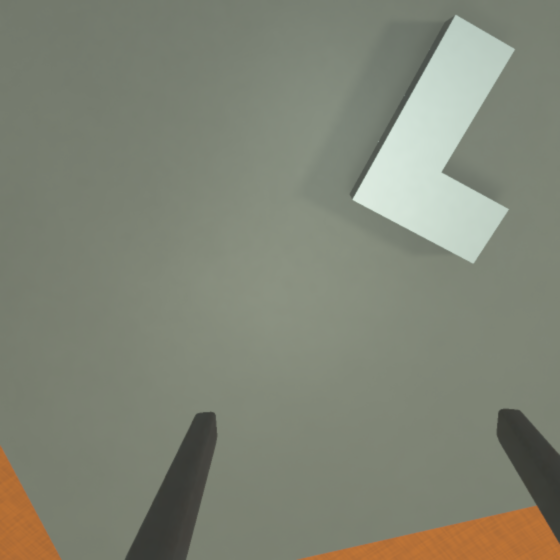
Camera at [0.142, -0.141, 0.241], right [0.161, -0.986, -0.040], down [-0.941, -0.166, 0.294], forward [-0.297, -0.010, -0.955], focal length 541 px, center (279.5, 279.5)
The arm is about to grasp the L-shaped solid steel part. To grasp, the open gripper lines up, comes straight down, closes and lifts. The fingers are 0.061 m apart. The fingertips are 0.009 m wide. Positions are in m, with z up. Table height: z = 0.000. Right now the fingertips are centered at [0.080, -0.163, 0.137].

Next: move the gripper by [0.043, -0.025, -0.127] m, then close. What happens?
It's held firmly, and lifts cleanly.

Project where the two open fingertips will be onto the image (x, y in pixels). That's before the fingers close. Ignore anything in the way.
[334, 181] and [481, 177]

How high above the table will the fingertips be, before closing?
0.010 m

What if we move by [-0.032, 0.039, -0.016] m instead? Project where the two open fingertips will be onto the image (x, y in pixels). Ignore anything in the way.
[68, 471] and [296, 470]

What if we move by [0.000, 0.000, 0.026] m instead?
[193, 508] and [550, 507]

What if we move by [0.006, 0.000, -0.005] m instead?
[223, 392] and [496, 389]

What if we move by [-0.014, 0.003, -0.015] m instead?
[207, 438] and [449, 436]

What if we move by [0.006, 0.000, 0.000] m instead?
[220, 401] and [505, 398]

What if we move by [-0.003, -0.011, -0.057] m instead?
[275, 341] and [466, 338]
